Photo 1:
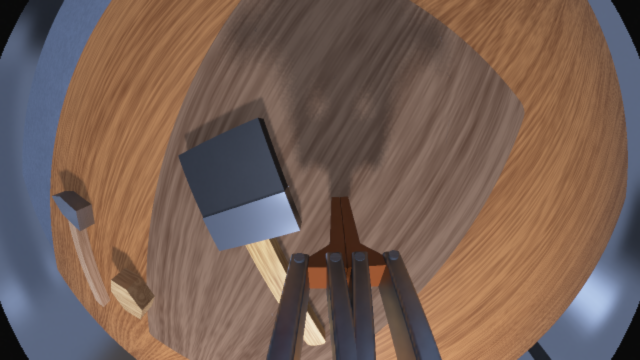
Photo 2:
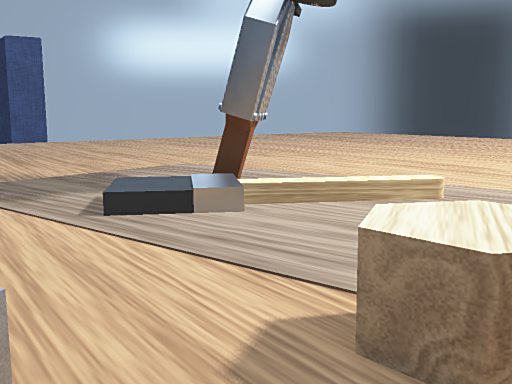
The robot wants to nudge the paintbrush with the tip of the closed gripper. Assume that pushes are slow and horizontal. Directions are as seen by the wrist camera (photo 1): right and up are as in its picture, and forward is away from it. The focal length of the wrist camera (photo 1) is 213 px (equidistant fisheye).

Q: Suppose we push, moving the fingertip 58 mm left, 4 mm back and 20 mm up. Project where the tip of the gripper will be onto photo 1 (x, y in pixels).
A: (247, 176)

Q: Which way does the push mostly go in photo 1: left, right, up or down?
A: left

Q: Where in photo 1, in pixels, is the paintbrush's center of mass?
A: (258, 237)

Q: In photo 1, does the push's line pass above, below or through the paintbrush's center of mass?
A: Above it

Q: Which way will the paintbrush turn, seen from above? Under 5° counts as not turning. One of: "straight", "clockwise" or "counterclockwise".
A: counterclockwise

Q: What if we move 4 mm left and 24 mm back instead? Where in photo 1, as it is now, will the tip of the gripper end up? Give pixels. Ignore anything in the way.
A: (335, 214)

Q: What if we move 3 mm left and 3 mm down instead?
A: (334, 213)

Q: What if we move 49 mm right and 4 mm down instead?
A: (411, 212)
